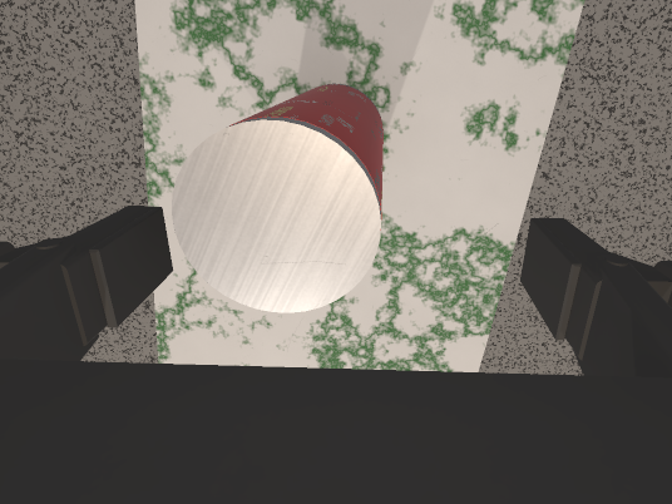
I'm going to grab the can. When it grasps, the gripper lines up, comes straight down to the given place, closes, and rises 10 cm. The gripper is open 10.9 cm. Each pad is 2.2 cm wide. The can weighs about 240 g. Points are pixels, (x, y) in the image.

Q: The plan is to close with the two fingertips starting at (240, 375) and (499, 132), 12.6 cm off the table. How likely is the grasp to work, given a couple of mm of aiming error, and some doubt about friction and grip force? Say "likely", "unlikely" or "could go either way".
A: could go either way
